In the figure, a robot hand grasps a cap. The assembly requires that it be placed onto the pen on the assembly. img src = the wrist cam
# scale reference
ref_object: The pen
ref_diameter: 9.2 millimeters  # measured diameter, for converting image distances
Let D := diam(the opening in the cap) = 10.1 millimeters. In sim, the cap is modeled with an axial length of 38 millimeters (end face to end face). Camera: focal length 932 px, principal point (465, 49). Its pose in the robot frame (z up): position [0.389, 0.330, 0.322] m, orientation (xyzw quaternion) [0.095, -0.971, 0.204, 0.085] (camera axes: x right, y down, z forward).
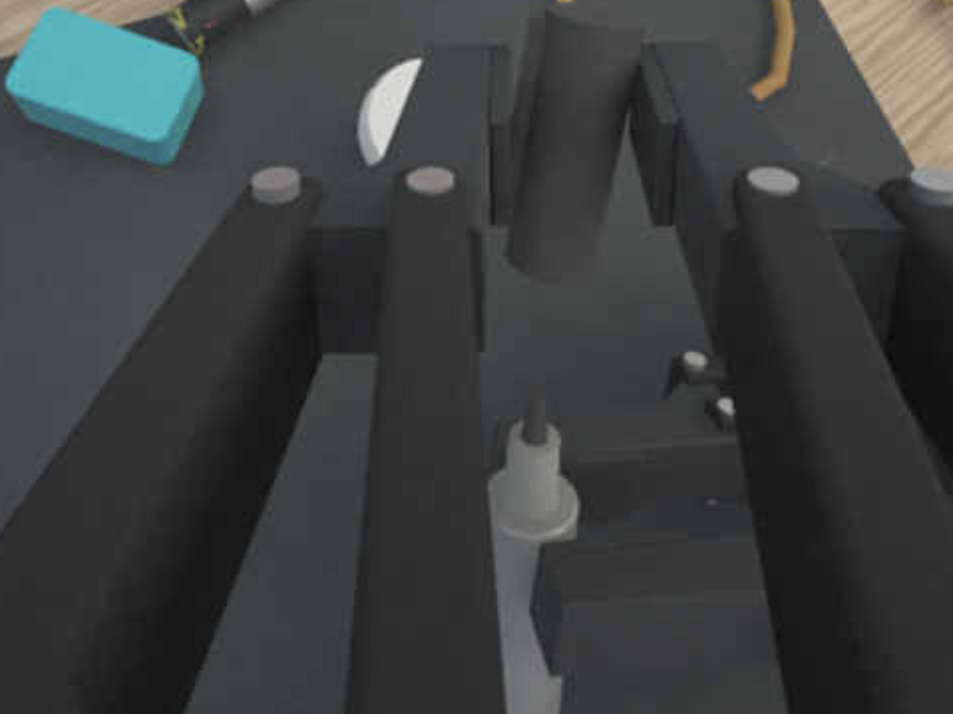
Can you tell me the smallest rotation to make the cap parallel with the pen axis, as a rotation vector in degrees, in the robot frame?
[-3, 4, 5]
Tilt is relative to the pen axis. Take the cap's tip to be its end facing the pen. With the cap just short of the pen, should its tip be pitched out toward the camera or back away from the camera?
Back away from the camera
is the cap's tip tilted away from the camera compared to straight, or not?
no
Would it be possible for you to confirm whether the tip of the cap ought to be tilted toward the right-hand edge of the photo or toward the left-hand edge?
It ought to be tilted toward the right-hand edge.
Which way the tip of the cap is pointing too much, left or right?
It points too much to the left.
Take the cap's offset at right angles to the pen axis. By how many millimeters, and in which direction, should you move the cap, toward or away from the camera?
4.3 mm away from the camera
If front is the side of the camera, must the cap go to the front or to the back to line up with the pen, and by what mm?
To the back, 4.3 mm.
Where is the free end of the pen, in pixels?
(537, 394)
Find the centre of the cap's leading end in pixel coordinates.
(549, 261)
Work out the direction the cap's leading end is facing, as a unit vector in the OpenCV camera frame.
[-0.15, 0.95, 0.26]
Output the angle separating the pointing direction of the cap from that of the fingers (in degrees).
96°
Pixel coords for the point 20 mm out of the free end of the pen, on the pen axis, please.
(545, 288)
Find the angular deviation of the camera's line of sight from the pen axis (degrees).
51°
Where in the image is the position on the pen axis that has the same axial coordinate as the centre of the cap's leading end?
(548, 246)
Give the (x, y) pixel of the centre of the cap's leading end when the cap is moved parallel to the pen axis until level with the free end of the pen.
(538, 413)
